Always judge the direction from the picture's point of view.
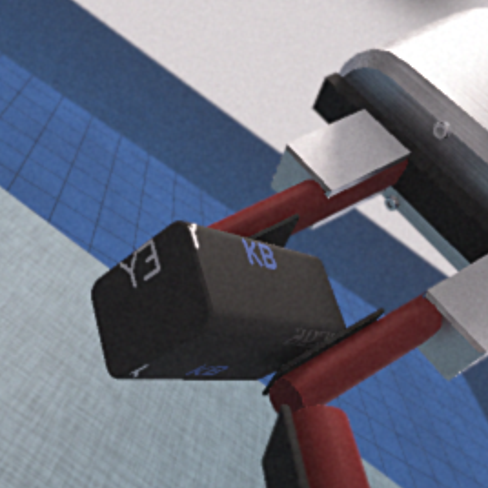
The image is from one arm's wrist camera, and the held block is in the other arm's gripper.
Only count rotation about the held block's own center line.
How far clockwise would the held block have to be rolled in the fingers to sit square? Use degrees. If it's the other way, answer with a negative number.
-16
